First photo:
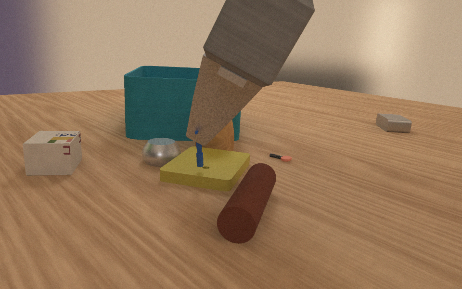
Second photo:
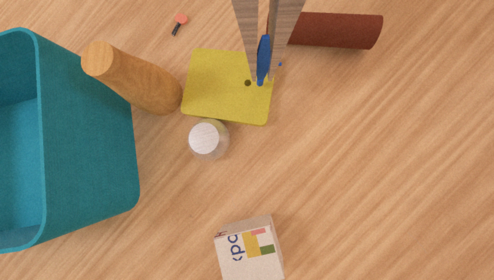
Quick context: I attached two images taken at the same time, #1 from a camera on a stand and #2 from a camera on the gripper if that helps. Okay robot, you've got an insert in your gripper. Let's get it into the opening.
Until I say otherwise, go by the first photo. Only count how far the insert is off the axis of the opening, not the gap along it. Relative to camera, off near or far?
Near
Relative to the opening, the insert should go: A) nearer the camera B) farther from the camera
B
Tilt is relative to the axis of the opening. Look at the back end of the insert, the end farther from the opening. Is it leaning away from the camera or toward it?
Toward it
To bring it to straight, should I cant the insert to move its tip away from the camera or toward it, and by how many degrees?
Tip toward the camera, 6.3°
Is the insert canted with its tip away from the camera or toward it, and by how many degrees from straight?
Tip away from the camera, 6.3°
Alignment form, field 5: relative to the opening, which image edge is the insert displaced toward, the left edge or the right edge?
Left edge
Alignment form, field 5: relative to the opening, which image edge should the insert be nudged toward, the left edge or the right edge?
Right edge
